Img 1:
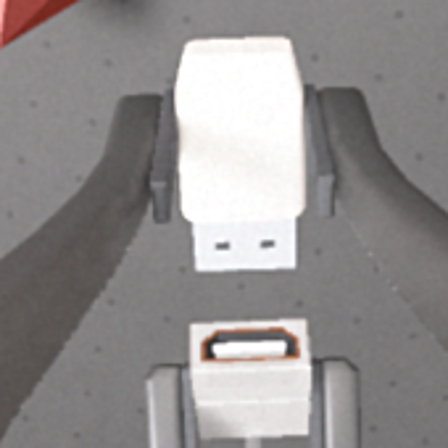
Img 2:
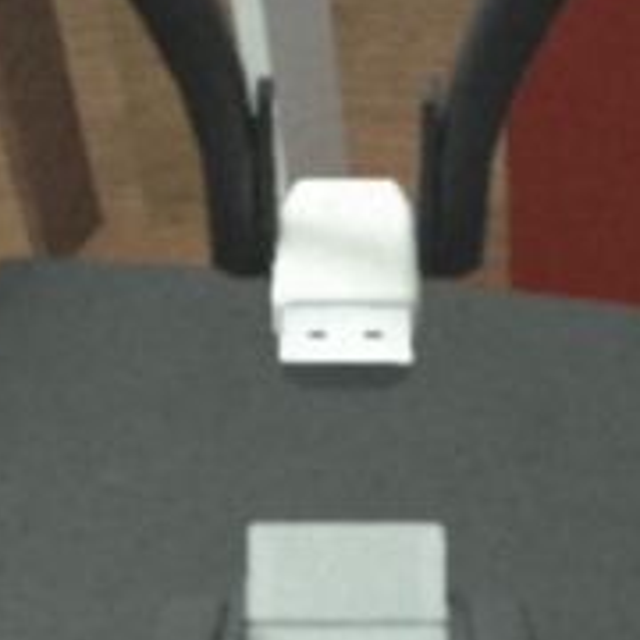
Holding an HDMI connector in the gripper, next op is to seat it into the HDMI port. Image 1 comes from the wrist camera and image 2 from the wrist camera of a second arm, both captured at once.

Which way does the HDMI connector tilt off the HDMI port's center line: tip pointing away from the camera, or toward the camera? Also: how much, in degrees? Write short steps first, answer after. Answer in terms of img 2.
Tip at (345, 376)
30 mm back along its center line: (347, 213)
If it were straight, that would be at (344, 159)
The difference has a component of 43.9 px away from the camera
At about 4.78 px/mm, that's 43.9 / 4.78 = 9.2 mm
Its tail end leans asin(9.2 / 30) = 18° that way, so its tip points toward the camera
Answer: toward, 18 deg
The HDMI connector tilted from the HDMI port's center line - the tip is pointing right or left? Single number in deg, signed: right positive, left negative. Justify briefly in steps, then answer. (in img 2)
Tip at (345, 376)
30 mm back along its center line: (347, 213)
If it were straight, that would be at (344, 159)
The difference has a component of 2.1 px right
At about 8.13 px/mm, that's 2.1 / 8.13 = 0.3 mm
Its tail end leans asin(0.3 / 30) = 1° that way, so its tip points left
Answer: -1
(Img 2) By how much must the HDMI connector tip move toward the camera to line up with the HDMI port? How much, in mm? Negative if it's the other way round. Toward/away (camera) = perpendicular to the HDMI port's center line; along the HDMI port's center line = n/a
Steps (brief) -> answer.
Img 2: tip at (345, 376), HDMI port at (346, 540)
Img 1: tip at (245, 261), HDMI port at (250, 344)
Let g be the gap along the axis, d the offset away from img 2's camera, and s the offset to the right in img 2
s ≈ -0.1 mm
In img 2 it looks 18.0 mm out along the axis: 0.94 g - 0.35 d = 18.0
In img 1 it looks 12.1 mm out along the axis: 0.54 g + 0.84 d - 0.01 s = 12.1
Solving: g = 19.8 mm, d = 1.7 mm
Answer: 1.7
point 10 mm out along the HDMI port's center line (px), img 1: (248, 308)
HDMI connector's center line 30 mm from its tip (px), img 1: (238, 68)
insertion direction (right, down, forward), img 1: [0.04, 0.73, 0.69]
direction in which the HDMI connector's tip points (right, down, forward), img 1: [0.04, 0.90, 0.43]
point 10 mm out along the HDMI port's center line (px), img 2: (346, 451)
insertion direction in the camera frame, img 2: [0.00, 0.96, -0.28]
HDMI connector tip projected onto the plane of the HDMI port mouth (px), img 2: (345, 545)
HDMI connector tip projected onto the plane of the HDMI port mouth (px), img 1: (249, 336)
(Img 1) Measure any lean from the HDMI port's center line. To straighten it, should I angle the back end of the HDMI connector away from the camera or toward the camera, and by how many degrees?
Toward the camera, 18 degrees
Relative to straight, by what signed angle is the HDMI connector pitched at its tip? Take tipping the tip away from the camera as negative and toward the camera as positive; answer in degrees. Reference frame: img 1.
+18°
